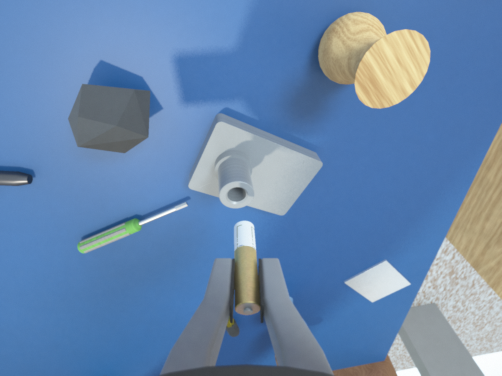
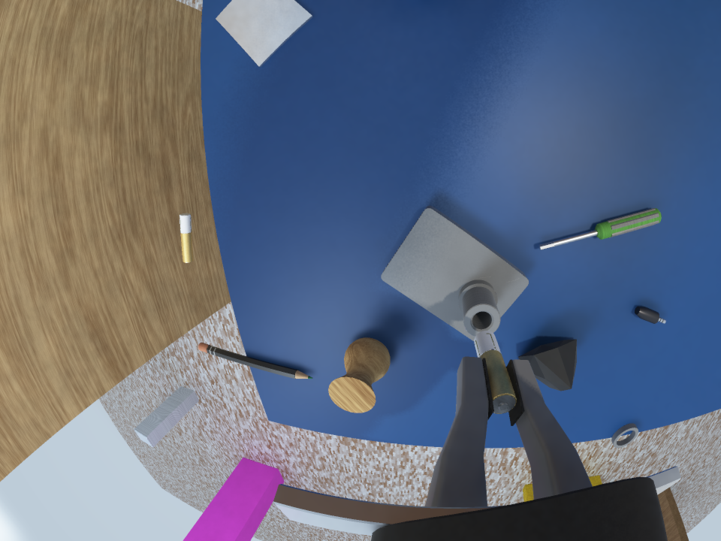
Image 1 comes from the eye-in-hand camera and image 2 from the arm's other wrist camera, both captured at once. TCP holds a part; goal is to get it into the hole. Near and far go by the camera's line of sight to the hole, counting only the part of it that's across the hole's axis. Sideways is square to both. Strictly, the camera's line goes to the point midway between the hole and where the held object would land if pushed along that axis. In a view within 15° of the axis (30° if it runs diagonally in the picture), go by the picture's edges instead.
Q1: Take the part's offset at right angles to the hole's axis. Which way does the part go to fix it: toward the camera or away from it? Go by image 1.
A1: Toward the camera, 2.5 mm.
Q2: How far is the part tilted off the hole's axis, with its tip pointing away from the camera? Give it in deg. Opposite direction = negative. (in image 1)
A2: 0.5
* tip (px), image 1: (244, 227)
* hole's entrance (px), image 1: (236, 195)
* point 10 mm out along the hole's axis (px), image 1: (238, 207)
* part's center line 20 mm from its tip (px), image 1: (245, 258)
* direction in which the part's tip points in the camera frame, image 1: [-0.04, -0.62, 0.78]
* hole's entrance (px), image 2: (482, 321)
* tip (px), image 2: (484, 339)
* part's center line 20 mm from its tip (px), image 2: (492, 364)
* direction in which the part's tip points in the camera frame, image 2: [0.19, -0.34, 0.92]
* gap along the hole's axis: 22.9 mm
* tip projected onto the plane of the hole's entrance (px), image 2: (480, 317)
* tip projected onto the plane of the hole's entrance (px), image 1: (239, 198)
